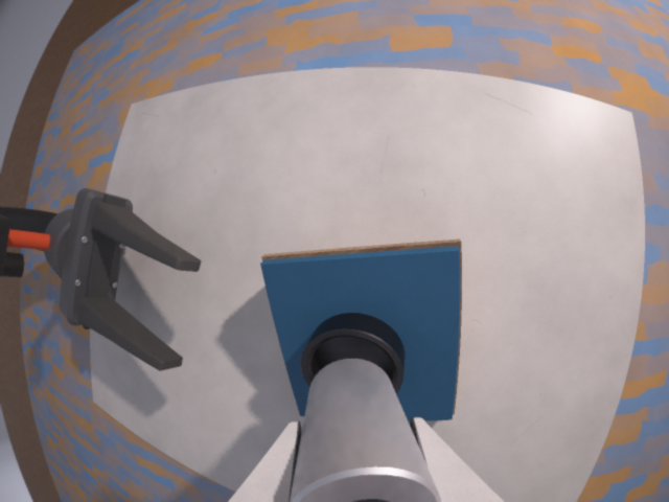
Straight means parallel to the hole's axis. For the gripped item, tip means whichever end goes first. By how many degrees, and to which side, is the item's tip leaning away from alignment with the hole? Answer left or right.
9.5 degrees, left

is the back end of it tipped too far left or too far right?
right

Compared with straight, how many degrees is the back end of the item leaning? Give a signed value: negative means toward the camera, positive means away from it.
-19.4°

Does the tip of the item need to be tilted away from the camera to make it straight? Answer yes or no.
no

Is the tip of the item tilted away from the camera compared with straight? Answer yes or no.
yes

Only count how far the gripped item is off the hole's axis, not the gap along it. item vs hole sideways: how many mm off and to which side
3.2 mm, right

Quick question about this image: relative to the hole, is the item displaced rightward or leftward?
It's displaced rightward.

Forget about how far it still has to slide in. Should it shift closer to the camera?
Yes

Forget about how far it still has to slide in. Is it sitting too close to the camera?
No

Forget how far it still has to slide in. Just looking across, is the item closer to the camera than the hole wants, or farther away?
farther away
